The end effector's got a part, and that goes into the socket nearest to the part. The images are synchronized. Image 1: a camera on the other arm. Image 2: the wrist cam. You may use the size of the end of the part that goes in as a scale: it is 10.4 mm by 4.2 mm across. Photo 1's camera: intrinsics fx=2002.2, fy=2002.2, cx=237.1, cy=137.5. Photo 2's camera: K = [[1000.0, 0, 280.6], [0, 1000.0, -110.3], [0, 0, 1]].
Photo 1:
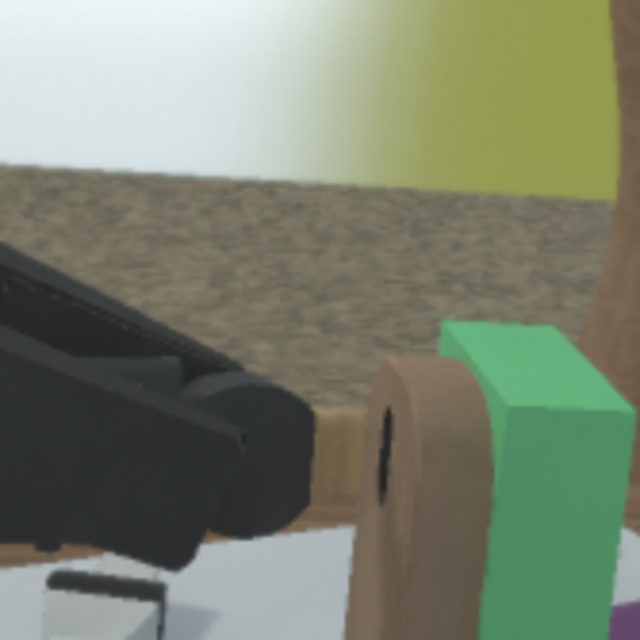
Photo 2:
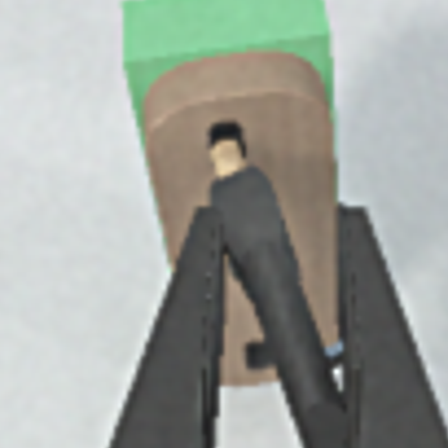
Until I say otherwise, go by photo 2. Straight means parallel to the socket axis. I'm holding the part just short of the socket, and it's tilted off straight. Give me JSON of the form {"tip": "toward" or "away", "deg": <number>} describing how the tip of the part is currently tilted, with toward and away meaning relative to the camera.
{"tip": "away", "deg": 2}

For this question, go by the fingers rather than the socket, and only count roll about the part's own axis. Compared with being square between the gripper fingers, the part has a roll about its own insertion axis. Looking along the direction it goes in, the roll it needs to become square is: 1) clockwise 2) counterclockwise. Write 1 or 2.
1

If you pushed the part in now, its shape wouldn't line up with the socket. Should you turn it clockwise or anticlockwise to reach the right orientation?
Turn it clockwise.

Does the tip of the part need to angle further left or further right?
Further right
